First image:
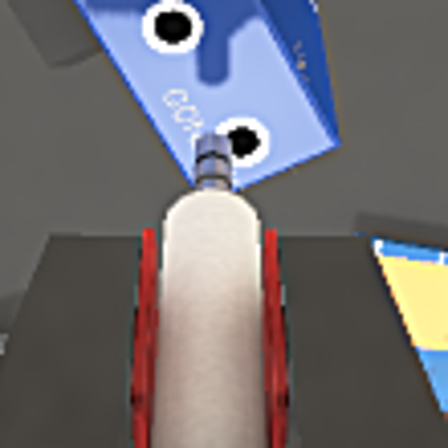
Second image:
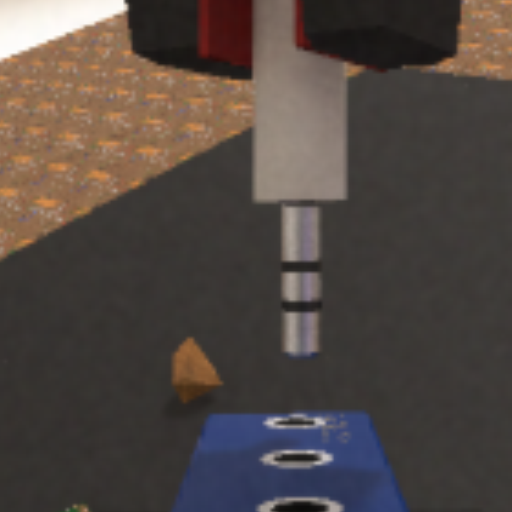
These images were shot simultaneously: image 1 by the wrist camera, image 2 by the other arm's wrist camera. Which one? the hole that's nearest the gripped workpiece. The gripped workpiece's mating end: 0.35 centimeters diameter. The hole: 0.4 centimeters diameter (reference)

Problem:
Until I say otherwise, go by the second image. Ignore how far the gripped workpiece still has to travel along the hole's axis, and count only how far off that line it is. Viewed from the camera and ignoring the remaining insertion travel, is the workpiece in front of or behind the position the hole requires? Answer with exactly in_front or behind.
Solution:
in_front
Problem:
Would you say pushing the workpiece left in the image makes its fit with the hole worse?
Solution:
No
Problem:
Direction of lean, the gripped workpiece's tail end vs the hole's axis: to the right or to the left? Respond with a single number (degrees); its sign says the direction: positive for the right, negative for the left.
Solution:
0
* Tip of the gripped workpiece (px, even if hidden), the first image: (213, 143)
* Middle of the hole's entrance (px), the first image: (241, 142)
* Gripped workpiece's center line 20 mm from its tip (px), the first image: (211, 270)
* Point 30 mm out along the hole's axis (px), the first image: (247, 331)
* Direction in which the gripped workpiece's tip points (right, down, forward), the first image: [-0.01, -0.39, 0.92]
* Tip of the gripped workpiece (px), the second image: (302, 356)
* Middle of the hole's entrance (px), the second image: (295, 422)
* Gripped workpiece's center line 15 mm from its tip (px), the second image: (300, 189)
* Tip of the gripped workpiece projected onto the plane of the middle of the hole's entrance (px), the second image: (303, 433)
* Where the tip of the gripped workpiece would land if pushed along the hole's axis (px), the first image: (213, 107)
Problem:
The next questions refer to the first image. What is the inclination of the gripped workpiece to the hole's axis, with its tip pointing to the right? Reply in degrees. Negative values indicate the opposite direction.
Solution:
0
